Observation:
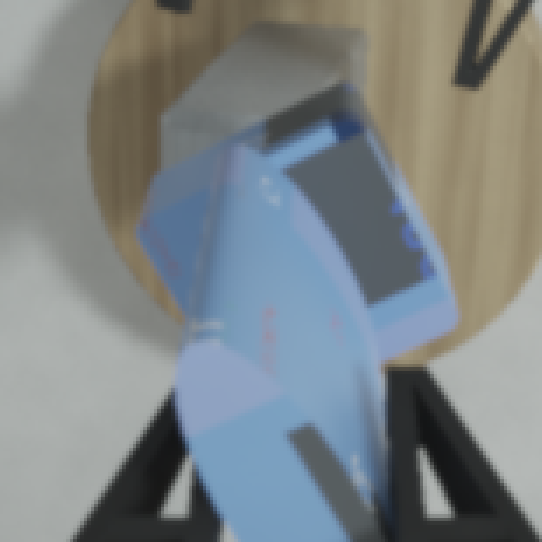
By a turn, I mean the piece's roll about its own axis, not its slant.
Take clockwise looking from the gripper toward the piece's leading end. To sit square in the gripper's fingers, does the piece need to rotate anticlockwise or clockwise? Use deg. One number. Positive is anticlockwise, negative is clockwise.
-27
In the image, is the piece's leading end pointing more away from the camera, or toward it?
Away
